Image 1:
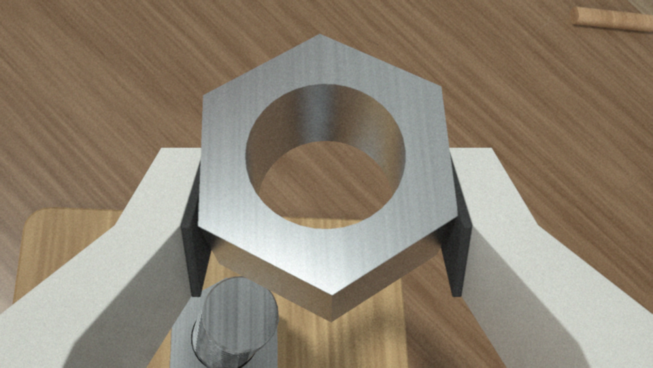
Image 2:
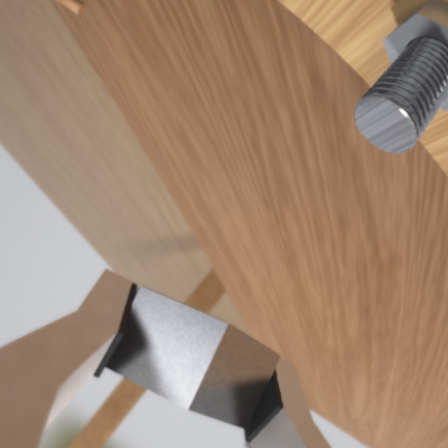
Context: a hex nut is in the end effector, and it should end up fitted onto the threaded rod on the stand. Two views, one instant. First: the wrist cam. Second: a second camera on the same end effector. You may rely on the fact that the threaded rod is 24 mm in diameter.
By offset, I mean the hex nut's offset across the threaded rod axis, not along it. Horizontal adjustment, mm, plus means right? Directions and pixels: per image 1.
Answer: -4.7 mm

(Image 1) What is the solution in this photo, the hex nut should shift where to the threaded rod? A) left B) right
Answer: A

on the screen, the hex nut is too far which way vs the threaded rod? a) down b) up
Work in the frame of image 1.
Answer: b

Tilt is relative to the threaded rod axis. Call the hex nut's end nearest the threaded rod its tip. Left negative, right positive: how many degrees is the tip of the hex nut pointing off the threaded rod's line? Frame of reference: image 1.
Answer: 14°
